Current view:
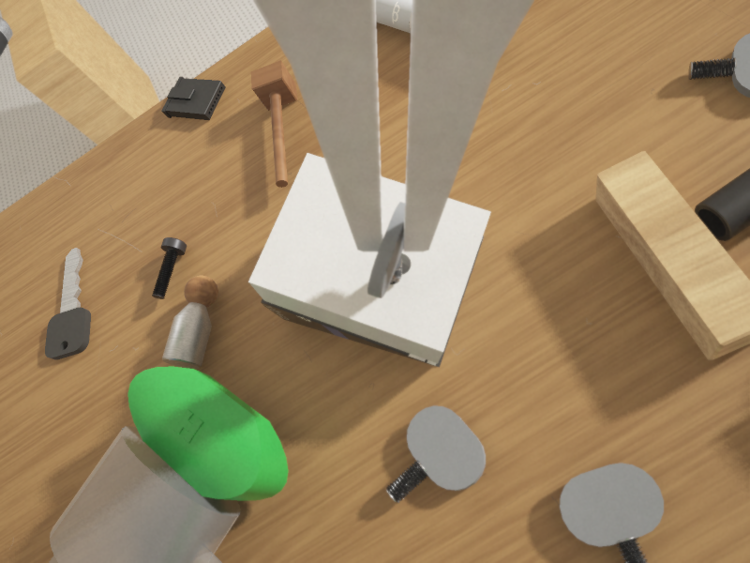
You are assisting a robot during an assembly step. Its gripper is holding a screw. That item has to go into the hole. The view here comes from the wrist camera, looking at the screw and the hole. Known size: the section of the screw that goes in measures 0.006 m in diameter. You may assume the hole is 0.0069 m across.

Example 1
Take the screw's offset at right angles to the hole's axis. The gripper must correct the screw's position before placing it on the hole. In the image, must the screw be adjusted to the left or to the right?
To the right

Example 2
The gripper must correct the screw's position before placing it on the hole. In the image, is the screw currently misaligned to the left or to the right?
To the left

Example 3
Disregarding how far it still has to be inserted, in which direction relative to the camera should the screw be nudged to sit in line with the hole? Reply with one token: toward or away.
away

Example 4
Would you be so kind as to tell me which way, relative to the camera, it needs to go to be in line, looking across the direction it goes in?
Away from the camera

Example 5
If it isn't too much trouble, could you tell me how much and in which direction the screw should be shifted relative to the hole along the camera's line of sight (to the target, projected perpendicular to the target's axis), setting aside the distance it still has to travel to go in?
4.1 mm away from the camera
